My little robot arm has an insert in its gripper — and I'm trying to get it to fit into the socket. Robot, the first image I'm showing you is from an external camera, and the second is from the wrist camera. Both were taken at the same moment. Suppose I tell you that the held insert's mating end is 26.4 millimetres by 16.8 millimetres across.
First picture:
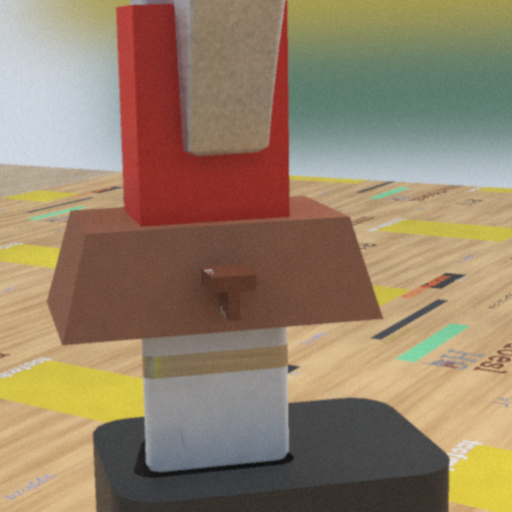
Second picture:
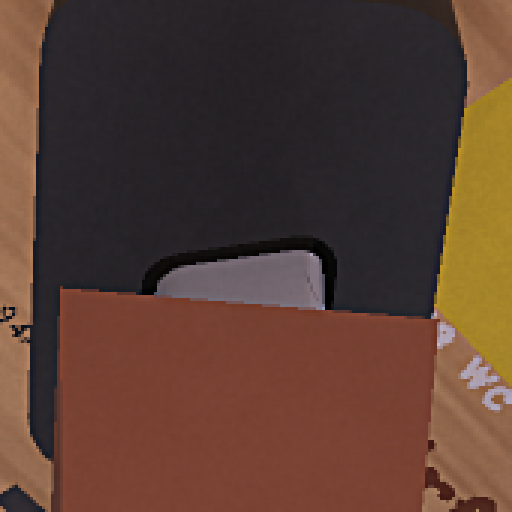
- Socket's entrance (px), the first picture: [206, 450]
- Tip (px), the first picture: [210, 449]
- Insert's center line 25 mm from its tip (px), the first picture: [206, 320]
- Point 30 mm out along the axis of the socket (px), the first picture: [202, 294]
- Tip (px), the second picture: [232, 343]
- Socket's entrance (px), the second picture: [232, 347]
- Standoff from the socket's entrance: 0.2 mm
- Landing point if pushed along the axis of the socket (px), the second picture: [232, 342]
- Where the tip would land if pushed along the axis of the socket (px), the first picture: [210, 450]
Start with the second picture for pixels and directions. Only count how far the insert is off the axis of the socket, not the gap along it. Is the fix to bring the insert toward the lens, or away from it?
Away from the lens, 0.7 mm.
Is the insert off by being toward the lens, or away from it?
Toward the lens, 0.7 mm.
